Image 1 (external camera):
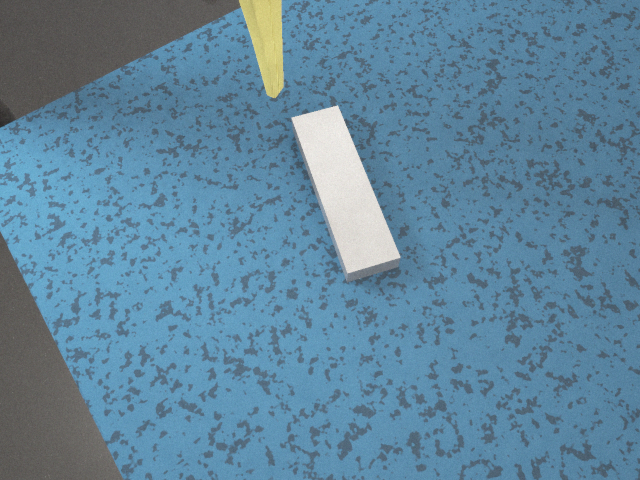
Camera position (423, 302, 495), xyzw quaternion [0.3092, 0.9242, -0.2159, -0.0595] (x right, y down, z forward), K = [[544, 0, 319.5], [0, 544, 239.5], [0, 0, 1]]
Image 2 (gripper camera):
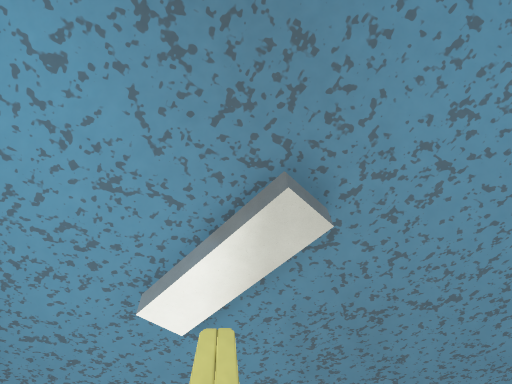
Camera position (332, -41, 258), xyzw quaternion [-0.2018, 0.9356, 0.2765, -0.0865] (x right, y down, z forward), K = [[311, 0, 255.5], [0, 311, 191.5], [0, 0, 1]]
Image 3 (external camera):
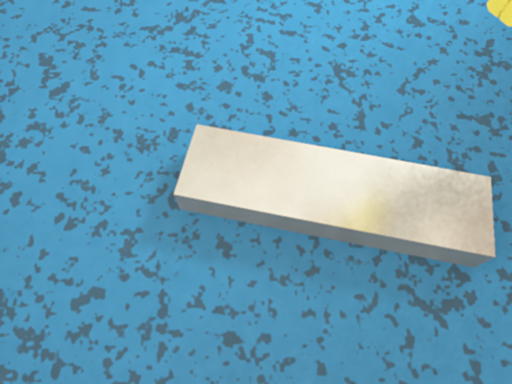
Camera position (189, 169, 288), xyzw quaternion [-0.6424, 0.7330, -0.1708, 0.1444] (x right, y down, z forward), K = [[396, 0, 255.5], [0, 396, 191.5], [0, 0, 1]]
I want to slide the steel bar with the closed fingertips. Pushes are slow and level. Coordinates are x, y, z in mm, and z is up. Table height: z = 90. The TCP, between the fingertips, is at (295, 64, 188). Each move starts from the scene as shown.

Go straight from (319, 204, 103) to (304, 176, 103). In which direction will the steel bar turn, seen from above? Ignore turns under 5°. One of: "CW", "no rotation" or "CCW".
no rotation

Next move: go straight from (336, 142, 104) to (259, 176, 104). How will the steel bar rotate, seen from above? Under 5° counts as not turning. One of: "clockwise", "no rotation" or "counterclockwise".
counterclockwise

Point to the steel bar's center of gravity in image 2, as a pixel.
(226, 264)

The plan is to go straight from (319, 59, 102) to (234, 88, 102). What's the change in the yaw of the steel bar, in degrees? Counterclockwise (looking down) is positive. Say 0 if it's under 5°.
-33

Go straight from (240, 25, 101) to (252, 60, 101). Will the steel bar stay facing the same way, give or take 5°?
Yes.

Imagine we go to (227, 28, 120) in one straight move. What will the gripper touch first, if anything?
Nothing

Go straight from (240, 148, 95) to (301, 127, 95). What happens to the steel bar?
It slides, and turns clockwise by about 35° (seen from above).

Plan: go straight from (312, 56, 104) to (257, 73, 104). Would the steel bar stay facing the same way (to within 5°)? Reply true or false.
false

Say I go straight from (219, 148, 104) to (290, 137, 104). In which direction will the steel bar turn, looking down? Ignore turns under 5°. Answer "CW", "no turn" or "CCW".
CW

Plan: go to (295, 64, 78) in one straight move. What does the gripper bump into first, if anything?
The table

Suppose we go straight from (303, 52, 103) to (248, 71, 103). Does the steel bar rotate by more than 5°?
Yes

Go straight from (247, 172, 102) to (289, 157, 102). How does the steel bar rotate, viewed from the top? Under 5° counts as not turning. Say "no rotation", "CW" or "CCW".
CW
